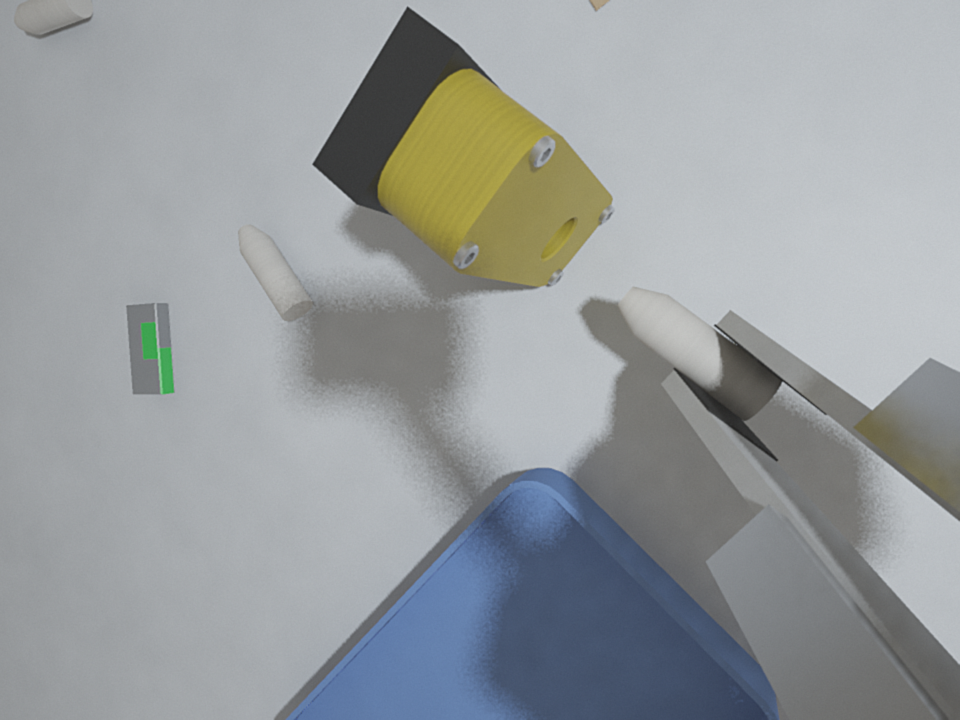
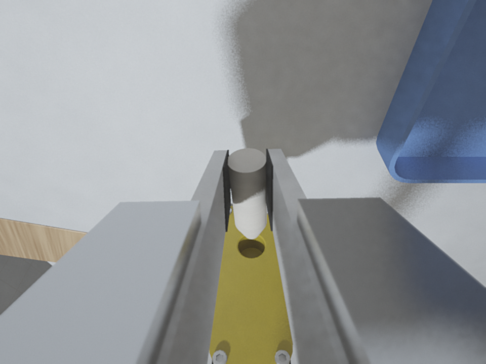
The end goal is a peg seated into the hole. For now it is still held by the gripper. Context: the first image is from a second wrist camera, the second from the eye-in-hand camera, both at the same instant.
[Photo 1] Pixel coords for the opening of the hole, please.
x=559, y=239

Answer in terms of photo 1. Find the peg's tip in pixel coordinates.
x=625, y=296

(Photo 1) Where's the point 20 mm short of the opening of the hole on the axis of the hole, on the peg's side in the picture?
x=608, y=279

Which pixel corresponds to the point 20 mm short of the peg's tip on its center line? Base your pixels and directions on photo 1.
x=683, y=340

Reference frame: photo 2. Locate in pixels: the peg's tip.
x=251, y=233

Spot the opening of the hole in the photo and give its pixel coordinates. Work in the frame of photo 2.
x=251, y=245

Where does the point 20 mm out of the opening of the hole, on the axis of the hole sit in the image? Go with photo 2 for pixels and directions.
x=251, y=225

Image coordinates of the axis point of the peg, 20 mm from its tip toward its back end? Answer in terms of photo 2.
x=249, y=205

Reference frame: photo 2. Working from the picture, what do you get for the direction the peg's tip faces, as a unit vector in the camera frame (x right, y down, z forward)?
[0.07, 0.73, 0.68]

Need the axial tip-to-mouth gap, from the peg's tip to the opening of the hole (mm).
28.6 mm

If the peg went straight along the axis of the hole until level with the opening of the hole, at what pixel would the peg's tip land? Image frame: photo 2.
x=251, y=262

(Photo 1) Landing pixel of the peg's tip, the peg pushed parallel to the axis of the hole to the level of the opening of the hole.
x=550, y=235

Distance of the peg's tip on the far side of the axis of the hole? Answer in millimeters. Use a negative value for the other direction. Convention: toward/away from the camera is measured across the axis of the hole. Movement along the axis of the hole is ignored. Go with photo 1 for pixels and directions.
-10.8

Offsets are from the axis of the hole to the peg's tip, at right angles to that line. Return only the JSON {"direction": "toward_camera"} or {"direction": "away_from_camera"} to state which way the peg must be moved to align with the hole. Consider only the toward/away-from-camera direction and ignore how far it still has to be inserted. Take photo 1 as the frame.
{"direction": "away_from_camera"}

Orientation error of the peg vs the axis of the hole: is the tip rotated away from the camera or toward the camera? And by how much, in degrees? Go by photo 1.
toward, 3 deg

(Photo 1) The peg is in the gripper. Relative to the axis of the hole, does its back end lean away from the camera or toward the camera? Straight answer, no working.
away

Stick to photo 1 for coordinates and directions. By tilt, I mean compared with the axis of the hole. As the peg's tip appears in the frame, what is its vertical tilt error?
Tip tilted down

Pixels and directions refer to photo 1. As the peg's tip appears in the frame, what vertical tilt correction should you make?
Tip tilted up

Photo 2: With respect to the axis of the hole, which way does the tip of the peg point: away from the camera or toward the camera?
toward

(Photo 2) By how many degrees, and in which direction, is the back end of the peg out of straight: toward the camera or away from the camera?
3°, away from the camera
